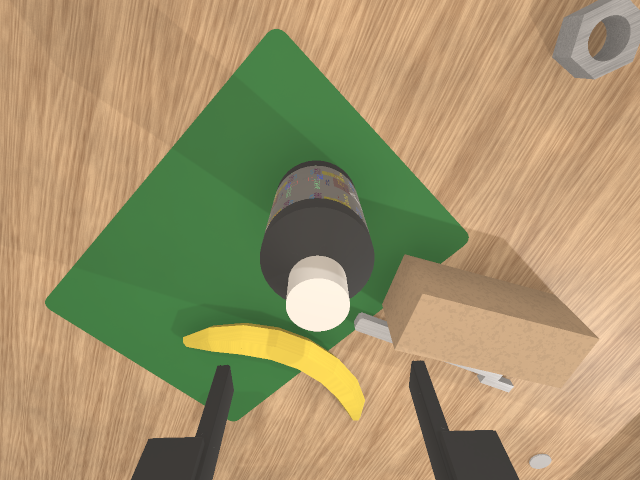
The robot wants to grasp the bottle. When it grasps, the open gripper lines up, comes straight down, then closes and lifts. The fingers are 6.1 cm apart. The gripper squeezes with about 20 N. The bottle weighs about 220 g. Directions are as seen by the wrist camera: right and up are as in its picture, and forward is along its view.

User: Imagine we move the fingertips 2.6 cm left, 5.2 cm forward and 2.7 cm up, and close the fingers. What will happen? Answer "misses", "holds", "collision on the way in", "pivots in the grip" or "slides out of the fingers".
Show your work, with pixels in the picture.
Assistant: Open fingertips: (202, 282) and (329, 279)
Their height above the table: 11.5 cm
Way in: a finger hits the bottle at (339, 313).
Answer: collision on the way in

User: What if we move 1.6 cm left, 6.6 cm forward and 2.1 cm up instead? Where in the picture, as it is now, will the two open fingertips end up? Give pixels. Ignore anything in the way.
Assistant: (230, 289) and (348, 286)

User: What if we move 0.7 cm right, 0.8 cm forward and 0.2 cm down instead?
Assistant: (256, 374) and (423, 370)

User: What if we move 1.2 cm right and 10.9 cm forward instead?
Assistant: (290, 314) and (386, 312)

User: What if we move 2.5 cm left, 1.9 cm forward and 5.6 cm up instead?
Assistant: (181, 218) and (335, 214)

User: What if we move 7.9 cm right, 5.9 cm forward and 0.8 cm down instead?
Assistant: (417, 349) and (538, 346)

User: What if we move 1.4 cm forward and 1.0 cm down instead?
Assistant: (241, 387) and (400, 383)

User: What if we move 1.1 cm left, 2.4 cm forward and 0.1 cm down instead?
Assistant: (218, 358) and (367, 355)
